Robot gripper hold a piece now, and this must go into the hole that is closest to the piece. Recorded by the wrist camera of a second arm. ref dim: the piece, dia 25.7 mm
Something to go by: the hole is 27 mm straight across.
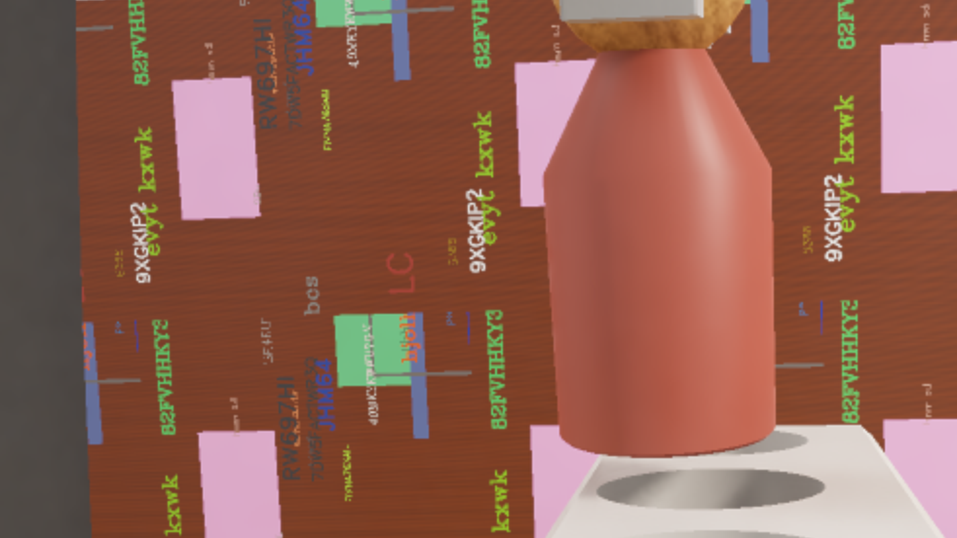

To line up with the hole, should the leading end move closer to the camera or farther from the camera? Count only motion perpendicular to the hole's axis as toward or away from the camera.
closer
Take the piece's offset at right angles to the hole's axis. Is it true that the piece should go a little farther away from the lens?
No
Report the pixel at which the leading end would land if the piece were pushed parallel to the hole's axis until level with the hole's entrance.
(669, 483)
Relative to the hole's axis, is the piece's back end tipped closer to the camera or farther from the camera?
closer
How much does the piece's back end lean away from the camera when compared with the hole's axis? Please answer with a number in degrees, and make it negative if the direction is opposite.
-5.4
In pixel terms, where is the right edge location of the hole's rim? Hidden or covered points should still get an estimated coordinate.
(824, 484)
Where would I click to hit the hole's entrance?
(710, 487)
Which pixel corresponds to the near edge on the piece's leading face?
(667, 457)
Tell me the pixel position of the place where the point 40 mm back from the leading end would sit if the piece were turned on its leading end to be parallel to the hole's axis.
(658, 82)
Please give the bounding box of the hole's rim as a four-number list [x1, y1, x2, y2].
[596, 468, 825, 509]
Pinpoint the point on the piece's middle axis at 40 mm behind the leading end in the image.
(653, 80)
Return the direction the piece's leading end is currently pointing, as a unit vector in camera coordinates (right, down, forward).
[0.03, 0.96, 0.29]
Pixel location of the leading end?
(668, 432)
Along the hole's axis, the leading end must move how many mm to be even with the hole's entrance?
6.2 mm
